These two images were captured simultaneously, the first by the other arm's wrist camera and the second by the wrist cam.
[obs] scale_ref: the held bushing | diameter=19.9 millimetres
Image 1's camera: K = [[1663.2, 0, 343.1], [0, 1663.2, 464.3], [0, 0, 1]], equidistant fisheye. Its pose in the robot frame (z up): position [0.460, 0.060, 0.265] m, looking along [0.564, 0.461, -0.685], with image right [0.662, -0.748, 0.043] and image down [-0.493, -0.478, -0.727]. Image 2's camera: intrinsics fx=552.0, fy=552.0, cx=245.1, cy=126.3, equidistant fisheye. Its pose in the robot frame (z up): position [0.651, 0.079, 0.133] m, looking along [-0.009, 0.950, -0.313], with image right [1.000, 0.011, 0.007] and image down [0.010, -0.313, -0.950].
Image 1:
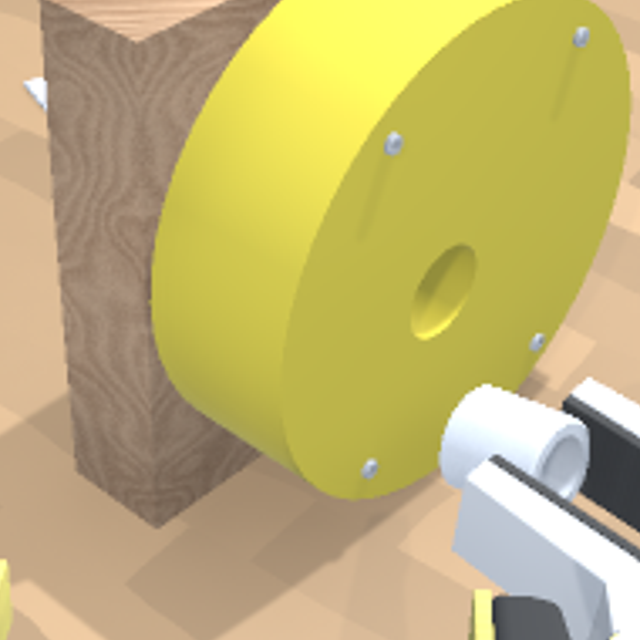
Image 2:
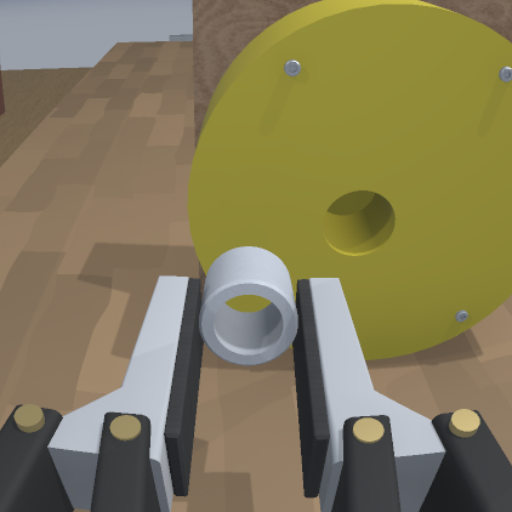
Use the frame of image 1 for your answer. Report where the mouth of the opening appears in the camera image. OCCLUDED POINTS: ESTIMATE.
(443,291)

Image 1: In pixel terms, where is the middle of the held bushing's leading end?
(473,437)

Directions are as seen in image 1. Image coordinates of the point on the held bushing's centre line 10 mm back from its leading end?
(517,454)

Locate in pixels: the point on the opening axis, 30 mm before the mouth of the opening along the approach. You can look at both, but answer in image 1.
(561,357)

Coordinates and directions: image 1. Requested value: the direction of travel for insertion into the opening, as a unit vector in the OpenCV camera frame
[-0.75, -0.48, 0.46]

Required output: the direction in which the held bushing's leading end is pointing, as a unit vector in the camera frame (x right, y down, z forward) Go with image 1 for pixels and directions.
[-0.75, -0.33, 0.58]

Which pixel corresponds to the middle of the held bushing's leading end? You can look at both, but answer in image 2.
(248,286)

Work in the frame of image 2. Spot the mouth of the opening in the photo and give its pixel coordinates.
(359,224)

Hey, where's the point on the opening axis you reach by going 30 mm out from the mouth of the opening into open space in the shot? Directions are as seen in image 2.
(380,282)

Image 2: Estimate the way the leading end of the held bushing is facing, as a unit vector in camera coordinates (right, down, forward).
[0.00, -0.13, 0.99]

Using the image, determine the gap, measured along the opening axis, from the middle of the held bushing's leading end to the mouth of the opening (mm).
32.7

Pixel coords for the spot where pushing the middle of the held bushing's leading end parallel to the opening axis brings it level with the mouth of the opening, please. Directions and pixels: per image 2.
(248,220)

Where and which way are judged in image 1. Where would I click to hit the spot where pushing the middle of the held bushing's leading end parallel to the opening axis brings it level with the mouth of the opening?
(341,357)

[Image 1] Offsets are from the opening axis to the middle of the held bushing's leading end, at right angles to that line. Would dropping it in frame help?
No

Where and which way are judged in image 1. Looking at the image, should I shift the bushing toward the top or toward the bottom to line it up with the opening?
Shift it toward the top of the image.

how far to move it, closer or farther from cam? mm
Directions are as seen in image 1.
farther, 23.4 mm

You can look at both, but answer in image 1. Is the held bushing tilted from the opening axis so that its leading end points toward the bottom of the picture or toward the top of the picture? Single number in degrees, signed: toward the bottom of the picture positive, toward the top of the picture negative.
8

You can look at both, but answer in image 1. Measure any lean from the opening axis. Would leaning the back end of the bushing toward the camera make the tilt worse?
Yes

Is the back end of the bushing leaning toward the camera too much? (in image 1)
Yes
